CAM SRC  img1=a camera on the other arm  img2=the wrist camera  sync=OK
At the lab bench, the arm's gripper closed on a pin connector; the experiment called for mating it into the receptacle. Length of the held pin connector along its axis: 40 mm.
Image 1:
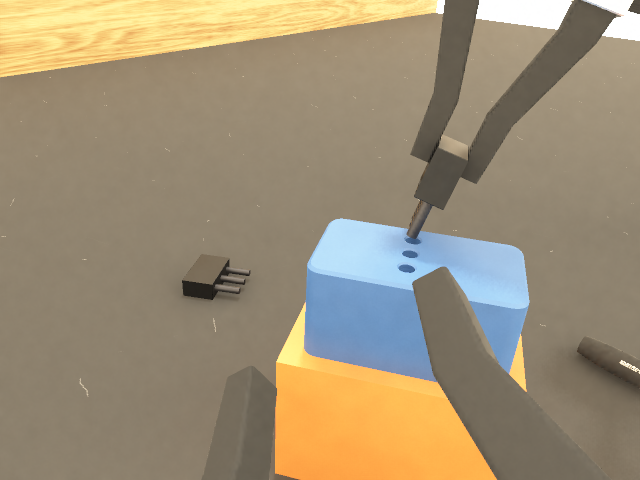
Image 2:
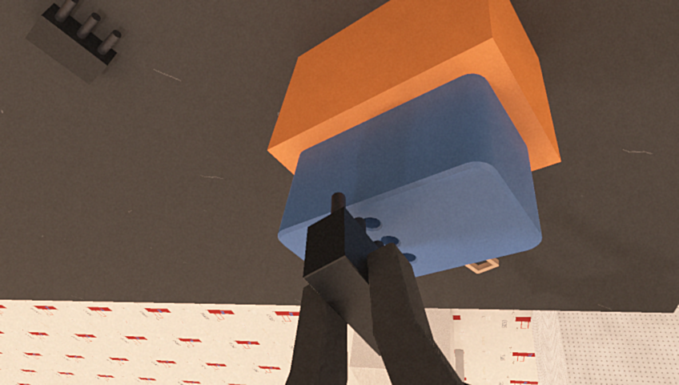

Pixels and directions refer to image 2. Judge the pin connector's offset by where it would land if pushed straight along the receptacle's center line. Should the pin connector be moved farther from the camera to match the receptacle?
Yes

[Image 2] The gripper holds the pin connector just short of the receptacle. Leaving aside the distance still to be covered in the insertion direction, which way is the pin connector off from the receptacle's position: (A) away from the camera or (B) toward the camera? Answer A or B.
B

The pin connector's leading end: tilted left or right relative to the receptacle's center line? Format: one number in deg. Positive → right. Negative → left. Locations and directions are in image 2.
-8

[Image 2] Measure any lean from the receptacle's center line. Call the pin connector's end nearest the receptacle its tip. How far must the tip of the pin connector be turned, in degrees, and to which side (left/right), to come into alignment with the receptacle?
8 degrees, right

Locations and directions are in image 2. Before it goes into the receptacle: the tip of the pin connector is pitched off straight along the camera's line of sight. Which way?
Away from the lens

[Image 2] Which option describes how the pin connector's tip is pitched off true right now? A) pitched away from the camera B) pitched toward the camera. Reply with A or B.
A

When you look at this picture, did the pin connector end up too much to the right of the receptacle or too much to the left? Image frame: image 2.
left

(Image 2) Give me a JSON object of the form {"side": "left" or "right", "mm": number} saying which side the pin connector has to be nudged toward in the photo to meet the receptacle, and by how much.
{"side": "right", "mm": 11.5}
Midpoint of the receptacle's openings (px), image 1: (410, 252)
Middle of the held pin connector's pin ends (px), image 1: (413, 227)
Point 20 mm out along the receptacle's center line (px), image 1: (416, 210)
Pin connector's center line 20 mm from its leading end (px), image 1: (433, 187)
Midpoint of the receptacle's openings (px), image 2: (389, 242)
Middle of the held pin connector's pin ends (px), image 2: (358, 222)
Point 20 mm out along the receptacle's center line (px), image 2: (385, 291)
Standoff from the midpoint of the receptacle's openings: 2.9 mm
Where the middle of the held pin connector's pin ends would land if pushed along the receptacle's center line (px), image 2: (359, 215)
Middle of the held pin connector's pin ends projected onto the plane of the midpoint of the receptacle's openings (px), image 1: (413, 233)

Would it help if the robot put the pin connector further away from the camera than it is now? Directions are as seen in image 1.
No

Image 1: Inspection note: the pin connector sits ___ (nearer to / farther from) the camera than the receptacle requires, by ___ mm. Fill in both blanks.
Farther from, 17.8 mm
